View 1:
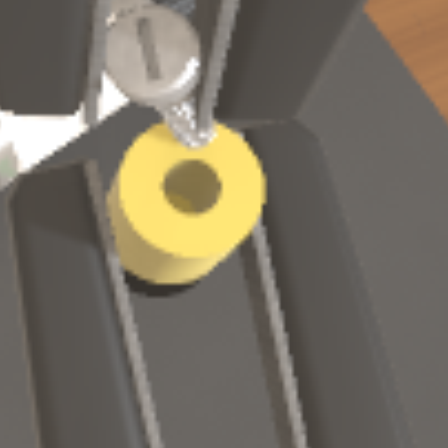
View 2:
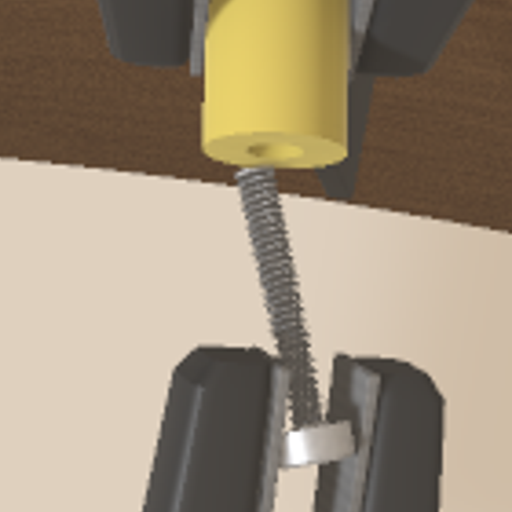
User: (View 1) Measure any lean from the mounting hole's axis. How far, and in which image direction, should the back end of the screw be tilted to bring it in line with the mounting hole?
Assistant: 14° to the right
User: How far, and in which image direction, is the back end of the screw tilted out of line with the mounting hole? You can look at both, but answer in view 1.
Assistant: 14° to the left
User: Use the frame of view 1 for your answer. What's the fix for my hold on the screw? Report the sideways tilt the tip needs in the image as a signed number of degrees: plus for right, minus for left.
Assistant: -14°
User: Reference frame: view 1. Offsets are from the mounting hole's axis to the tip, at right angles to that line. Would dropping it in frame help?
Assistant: Yes
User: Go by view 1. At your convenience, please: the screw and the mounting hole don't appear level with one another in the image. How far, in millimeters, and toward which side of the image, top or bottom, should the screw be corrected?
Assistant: Toward the bottom, 4.1 mm
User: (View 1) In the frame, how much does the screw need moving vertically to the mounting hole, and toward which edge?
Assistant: 4.1 mm, toward the bottom edge
